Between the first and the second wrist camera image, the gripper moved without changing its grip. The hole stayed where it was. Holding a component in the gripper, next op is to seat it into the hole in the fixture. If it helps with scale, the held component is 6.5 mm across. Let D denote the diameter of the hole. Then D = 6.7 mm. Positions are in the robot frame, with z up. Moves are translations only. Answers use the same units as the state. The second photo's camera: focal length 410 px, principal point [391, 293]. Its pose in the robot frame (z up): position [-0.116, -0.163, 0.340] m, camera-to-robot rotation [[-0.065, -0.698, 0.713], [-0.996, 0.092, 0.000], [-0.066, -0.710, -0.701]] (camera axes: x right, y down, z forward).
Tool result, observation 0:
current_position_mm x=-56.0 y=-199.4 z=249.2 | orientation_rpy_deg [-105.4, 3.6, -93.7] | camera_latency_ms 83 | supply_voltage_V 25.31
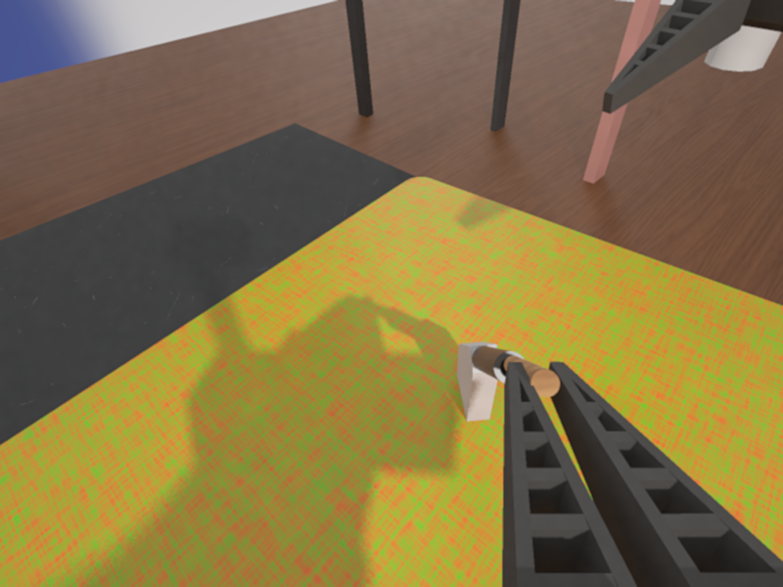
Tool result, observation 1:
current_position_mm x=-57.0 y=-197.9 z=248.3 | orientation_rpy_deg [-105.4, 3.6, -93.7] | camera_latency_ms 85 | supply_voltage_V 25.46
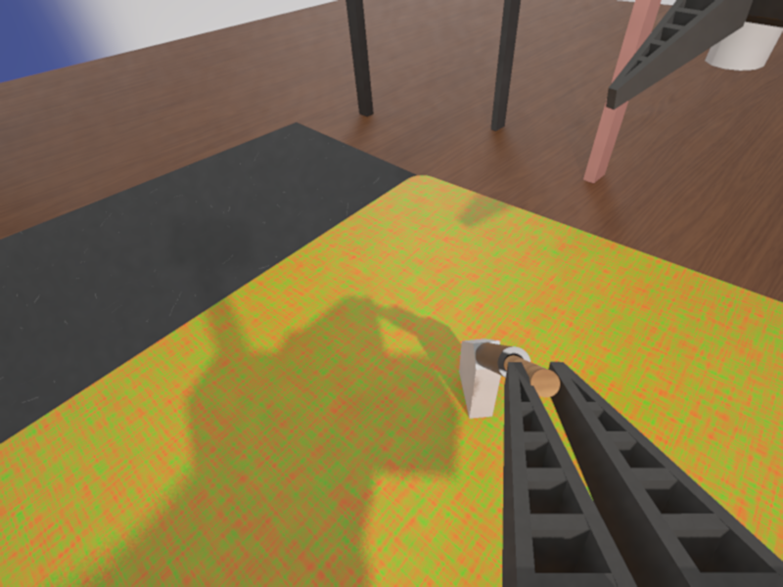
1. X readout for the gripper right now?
-57.0

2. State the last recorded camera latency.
85 ms

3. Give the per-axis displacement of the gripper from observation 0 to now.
x=-1.0 y=1.5 z=-0.9
